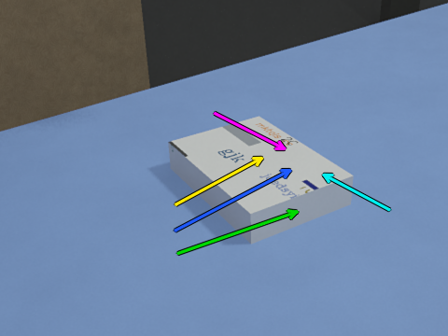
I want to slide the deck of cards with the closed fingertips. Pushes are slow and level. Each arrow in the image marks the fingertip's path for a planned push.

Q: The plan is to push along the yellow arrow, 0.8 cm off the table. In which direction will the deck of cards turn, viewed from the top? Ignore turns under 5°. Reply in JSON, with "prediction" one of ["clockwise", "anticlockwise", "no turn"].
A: {"prediction": "clockwise"}
